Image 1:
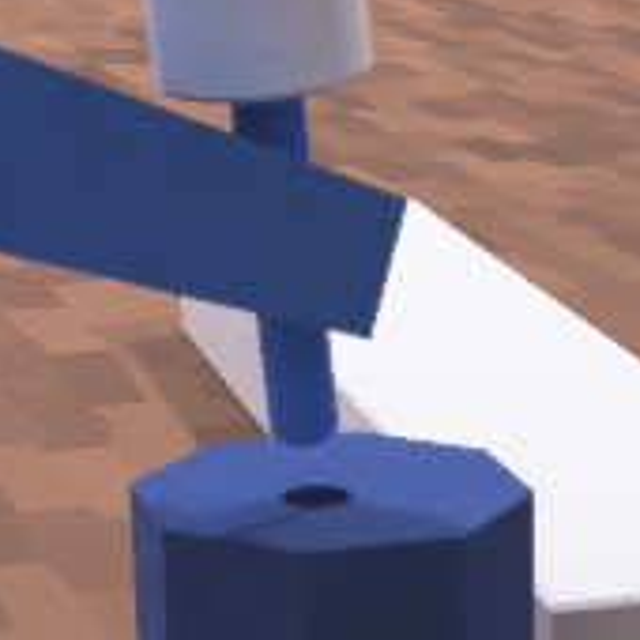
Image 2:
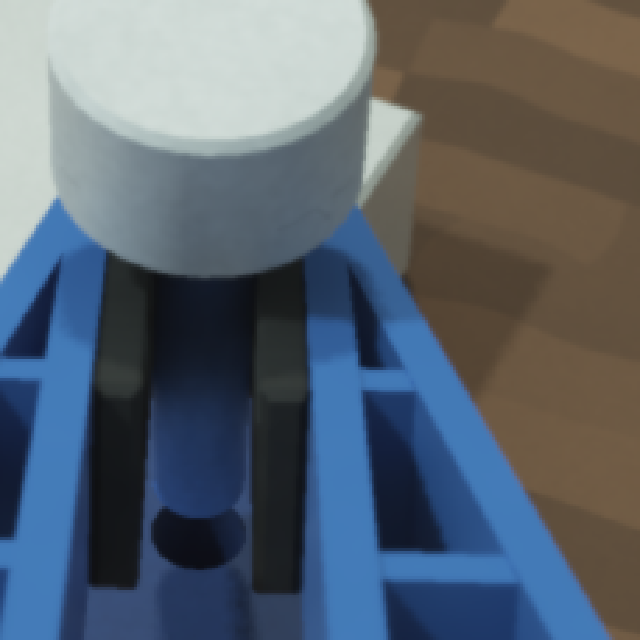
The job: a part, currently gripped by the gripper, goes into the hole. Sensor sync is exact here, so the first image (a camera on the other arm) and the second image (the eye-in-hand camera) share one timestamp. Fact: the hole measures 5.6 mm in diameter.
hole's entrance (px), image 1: (316, 496)
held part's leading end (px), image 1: (306, 437)
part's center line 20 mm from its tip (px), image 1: (276, 178)
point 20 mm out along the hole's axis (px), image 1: (310, 237)
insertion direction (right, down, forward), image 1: [0.00, 0.94, 0.33]
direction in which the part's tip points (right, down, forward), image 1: [0.08, 0.91, 0.40]
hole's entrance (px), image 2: (198, 532)
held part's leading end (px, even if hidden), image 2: (198, 487)
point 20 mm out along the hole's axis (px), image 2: (206, 285)
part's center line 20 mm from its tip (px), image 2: (204, 259)
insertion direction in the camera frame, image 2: [-0.02, 0.77, 0.64]
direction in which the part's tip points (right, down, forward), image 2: [-0.01, 0.70, 0.71]
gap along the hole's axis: 4.8 mm
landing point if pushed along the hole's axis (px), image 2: (196, 542)
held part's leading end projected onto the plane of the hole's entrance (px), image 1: (307, 498)
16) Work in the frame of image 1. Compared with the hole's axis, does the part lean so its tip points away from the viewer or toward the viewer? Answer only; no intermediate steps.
away
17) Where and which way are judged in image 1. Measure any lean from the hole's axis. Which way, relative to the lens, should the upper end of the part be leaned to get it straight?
Away from the lens
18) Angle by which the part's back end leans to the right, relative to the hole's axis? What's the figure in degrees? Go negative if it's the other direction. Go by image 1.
-5
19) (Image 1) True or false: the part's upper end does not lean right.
true
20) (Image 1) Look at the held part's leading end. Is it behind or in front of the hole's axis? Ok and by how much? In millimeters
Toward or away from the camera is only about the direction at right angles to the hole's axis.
0.4 mm in front
